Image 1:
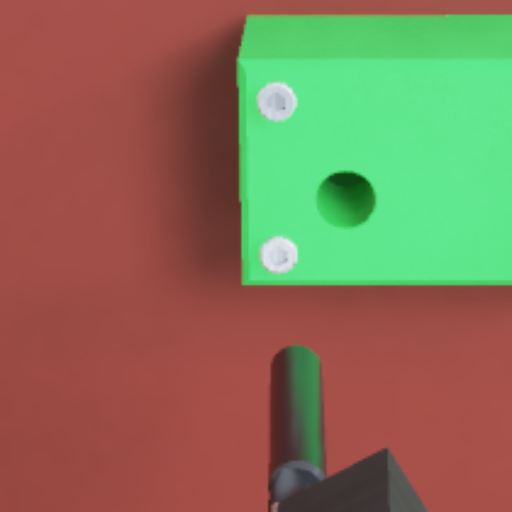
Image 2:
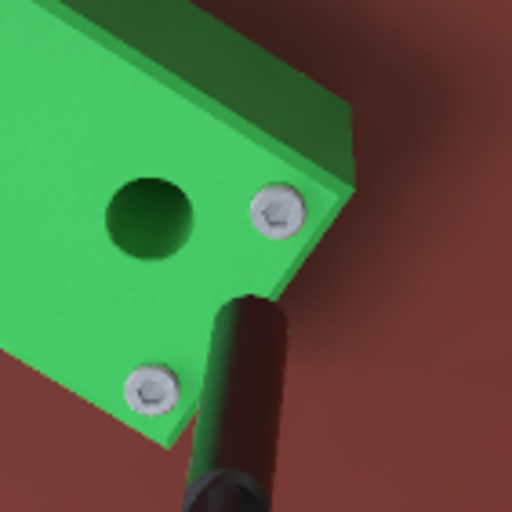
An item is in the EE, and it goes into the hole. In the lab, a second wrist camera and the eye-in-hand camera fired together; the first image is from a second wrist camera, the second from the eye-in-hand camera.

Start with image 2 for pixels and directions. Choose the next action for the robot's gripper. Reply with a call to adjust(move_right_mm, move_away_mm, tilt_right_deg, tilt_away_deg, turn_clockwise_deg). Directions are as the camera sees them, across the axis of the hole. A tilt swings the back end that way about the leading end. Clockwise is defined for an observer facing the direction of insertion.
adjust(-10.0, 5.3, 2, 0, 0)
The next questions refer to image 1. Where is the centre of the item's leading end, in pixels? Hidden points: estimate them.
(296, 367)
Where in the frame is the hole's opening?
(345, 200)
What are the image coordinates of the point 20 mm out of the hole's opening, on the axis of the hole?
(344, 246)
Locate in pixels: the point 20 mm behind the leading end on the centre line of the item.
(297, 429)
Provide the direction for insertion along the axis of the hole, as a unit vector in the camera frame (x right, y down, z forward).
[0.03, -0.42, 0.91]
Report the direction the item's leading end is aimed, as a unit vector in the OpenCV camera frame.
[0.00, -0.40, 0.91]
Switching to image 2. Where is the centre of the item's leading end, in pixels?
(251, 328)
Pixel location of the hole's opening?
(150, 219)
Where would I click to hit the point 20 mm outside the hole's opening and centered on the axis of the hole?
(141, 293)
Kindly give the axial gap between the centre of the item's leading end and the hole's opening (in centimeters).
3.98
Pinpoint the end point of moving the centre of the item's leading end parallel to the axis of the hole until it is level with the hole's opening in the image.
(255, 176)
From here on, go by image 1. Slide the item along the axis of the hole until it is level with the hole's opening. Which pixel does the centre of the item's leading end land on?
(303, 262)
